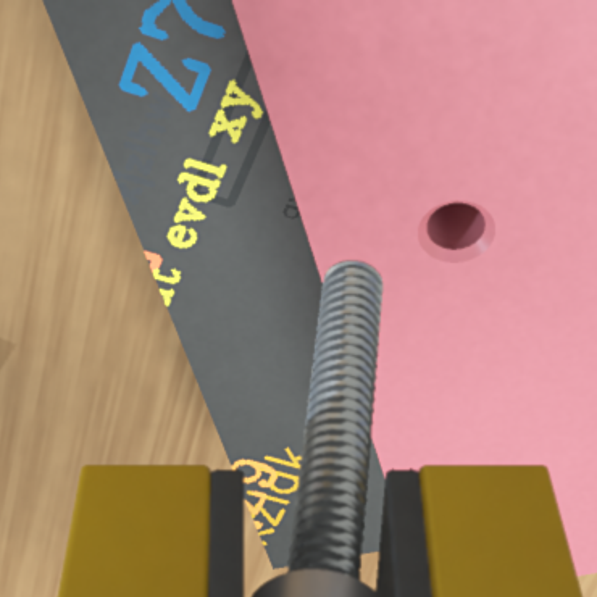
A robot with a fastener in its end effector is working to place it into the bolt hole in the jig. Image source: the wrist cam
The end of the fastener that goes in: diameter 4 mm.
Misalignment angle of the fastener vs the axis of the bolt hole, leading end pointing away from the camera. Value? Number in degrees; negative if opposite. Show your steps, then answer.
If it were straight, the fastener would be seen about 39° from end-on
It's seen about 38° from end-on
Its rear end leans 39 - 38 = 1° nearer to the camera, so its leading end points further from the camera
Final answer: +1

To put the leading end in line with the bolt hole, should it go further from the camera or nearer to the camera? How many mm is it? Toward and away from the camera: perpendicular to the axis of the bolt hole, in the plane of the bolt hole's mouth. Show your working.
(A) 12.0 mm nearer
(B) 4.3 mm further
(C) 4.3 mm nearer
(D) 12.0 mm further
Leading end at (353, 282), bolt hole at (456, 232)
Gap along the axis ≈ 20.1 mm
Pushed straight in, it lands at (348, 108)
Its miss has a component of 132.8 px nearer to the camera
Scale that way ≈ 11.05 px/mm
Offset = 132.8 / 11.05 = 12.0 mm
Final answer: D

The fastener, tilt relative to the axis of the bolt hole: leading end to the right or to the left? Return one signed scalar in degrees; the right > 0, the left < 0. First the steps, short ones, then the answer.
Leading end at (353, 282)
20 mm back along its center line: (330, 505)
If it were straight, that would be at (360, 508)
The difference has a component of 29.3 px to the left
At about 18.03 px/mm, that's 29.3 / 18.03 = 1.6 mm
Its rear end leans asin(1.6 / 20) = 5° that way, so its leading end points to the right
Final answer: +5
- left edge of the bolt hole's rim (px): (426, 234)
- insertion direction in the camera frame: [0.03, -0.70, 0.72]
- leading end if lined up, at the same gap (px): (474, 410)
